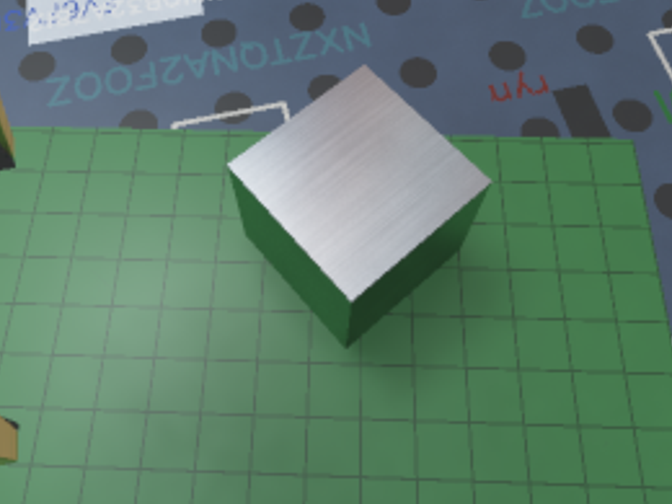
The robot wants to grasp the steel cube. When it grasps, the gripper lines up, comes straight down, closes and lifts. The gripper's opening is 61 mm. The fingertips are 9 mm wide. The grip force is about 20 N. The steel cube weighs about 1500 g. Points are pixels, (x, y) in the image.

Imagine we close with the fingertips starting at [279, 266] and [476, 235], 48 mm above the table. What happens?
It slips out as the fingers close.
